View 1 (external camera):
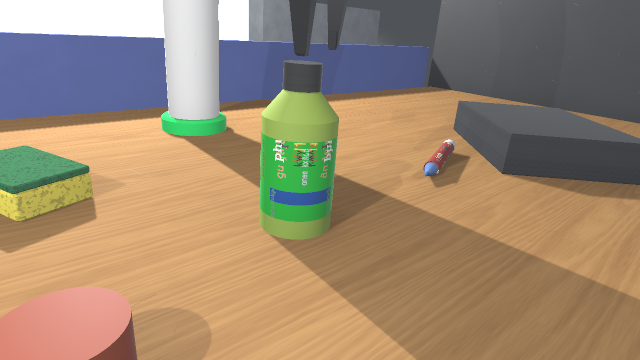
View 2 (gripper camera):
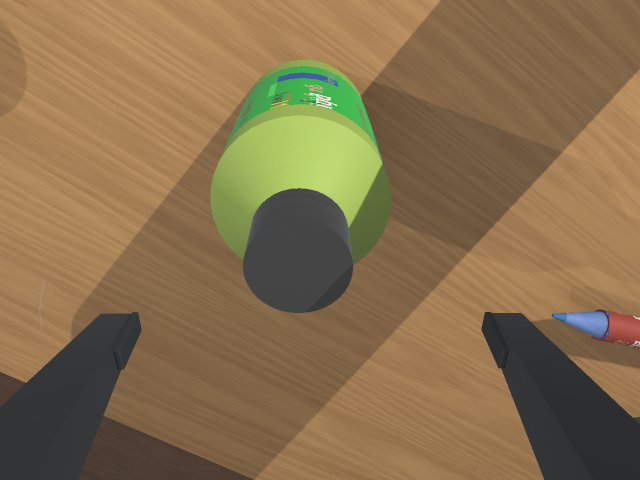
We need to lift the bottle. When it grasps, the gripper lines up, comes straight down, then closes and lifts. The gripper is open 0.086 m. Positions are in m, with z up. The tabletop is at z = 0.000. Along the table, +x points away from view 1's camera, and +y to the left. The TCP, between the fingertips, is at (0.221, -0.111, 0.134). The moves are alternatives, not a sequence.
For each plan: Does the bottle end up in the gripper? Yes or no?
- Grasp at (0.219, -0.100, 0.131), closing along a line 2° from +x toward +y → No
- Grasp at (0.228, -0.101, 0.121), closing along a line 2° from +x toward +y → Yes
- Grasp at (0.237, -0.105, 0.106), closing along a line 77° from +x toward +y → No
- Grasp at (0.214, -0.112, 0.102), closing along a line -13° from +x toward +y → No
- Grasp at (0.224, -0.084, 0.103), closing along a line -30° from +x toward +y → No
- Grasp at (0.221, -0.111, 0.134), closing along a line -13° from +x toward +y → No
